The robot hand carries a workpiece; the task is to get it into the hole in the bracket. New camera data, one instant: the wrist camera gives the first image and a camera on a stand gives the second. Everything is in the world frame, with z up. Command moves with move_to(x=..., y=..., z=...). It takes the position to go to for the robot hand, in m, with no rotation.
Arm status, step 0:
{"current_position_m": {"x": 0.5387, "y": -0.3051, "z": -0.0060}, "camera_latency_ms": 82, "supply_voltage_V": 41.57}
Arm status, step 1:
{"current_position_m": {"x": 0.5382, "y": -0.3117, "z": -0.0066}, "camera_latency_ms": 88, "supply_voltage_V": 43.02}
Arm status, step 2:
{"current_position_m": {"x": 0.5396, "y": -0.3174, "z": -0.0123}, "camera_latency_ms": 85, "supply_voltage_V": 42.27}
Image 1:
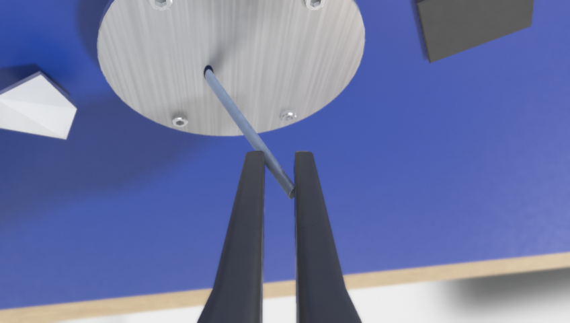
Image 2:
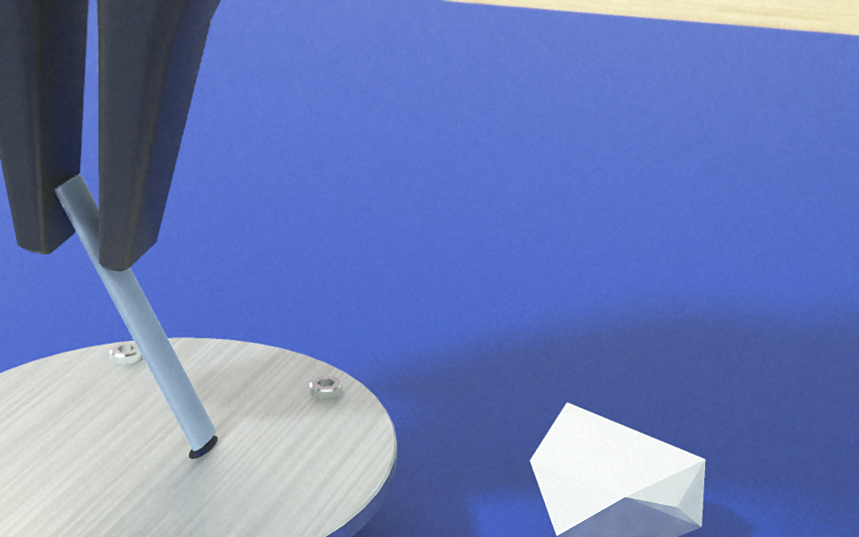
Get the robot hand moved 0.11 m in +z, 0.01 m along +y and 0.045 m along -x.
move_to(x=0.4946, y=-0.3074, z=0.0977)

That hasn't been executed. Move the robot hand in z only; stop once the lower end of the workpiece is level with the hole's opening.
move_to(x=0.5396, y=-0.3174, z=-0.0131)
